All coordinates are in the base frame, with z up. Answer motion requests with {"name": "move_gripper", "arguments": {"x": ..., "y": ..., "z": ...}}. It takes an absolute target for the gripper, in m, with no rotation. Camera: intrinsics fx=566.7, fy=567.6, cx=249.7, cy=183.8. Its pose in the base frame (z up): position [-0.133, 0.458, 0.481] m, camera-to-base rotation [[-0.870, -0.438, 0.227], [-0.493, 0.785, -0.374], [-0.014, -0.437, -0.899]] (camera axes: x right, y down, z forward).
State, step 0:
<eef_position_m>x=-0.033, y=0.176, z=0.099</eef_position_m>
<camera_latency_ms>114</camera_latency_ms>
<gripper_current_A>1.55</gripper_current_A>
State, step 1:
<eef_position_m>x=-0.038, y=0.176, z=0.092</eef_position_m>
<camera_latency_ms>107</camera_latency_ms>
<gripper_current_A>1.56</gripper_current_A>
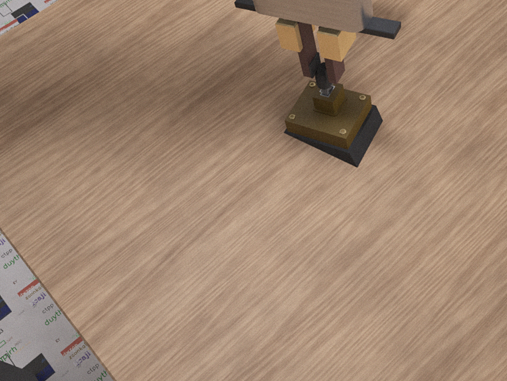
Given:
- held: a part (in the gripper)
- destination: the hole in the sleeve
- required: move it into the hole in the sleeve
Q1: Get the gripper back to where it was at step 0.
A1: {"name": "move_gripper", "arguments": {"x": -0.033, "y": 0.176, "z": 0.099}}

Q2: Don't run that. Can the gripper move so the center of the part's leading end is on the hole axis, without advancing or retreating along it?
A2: {"name": "move_gripper", "arguments": {"x": -0.038, "y": 0.177, "z": 0.092}}

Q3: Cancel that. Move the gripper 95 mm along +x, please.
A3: {"name": "move_gripper", "arguments": {"x": 0.057, "y": 0.176, "z": 0.092}}
